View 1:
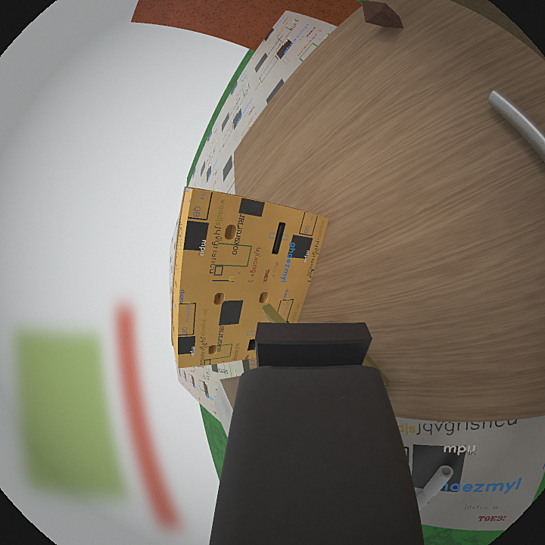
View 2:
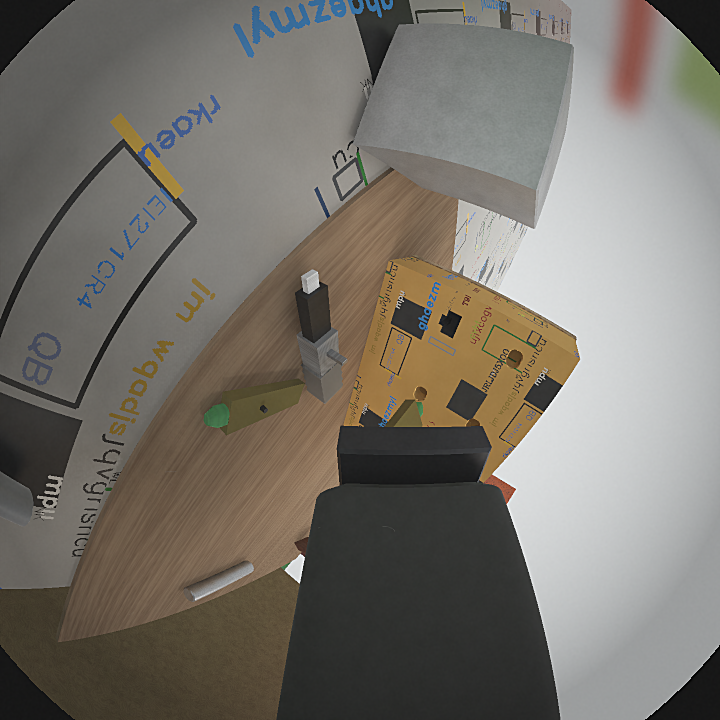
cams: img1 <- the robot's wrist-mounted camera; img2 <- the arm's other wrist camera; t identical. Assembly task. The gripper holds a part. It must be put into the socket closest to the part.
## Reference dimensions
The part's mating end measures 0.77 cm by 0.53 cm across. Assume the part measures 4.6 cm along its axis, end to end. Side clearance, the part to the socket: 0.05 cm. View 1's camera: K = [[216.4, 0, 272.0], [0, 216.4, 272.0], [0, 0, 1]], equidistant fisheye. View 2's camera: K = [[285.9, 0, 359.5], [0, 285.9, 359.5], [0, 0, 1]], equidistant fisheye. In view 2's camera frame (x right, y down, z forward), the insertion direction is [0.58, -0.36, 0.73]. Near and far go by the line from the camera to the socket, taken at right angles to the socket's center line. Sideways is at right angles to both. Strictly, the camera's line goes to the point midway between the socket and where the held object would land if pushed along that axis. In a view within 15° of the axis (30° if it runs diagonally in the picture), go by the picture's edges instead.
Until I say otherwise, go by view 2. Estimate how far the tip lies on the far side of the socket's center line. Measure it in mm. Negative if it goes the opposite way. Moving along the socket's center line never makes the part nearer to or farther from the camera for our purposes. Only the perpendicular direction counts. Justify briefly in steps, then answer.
View 2: tip at [420, 405], socket at [420, 393]
View 1: tip at [264, 307], socket at [263, 297]
Let g be the gap along the axis, d the offset away from view 2's camera, and s the offset to the right in view 2
s ≈ 4.1 mm
In view 2 it looks 4.0 mm out along the axis: 0.61 g + 0.79 d - 0.02 s = 4.0
In view 1 it looks 4.9 mm out along the axis: 0.66 g - 0.34 d - 0.66 s = 4.9
Solving: g = 10.1 mm, d = -2.7 mm
Answer: -2.7
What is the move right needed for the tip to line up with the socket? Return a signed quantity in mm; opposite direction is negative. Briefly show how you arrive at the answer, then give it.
Tip at [420, 405], socket at [420, 393]
Gap along the axis ≈ 10.1 mm
Pushed straight in, it lands at [428, 395]
Its miss has a component of 7.5 px right
Scale that way ≈ 1.85 px/mm
Offset = 7.5 / 1.85 = 4.1 mm
Answer: -4.1
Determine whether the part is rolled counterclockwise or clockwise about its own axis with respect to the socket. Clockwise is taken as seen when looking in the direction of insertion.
counterclockwise
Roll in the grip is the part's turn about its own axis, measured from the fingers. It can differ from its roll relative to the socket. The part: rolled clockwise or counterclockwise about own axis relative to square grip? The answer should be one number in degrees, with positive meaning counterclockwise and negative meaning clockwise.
22
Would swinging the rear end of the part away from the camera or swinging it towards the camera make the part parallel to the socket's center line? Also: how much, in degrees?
towards, 1°
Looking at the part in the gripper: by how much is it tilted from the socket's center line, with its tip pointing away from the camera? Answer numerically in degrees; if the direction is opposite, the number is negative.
-1
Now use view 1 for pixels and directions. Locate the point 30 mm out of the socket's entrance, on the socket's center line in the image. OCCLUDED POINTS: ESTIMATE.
[286, 321]
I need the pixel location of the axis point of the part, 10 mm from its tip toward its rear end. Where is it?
[271, 315]
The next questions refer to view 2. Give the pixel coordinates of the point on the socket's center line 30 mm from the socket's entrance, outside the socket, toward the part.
[392, 423]
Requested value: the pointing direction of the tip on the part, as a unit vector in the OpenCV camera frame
[0.56, -0.39, 0.73]
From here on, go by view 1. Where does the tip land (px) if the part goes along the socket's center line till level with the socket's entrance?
[257, 300]
